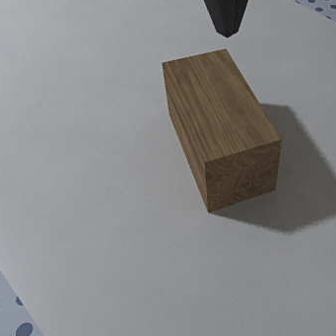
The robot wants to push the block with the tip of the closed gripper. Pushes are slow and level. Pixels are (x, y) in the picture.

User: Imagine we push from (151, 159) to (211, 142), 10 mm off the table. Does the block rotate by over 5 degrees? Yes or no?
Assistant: No

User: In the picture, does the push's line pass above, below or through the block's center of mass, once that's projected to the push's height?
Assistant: Through it

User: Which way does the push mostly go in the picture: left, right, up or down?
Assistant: right
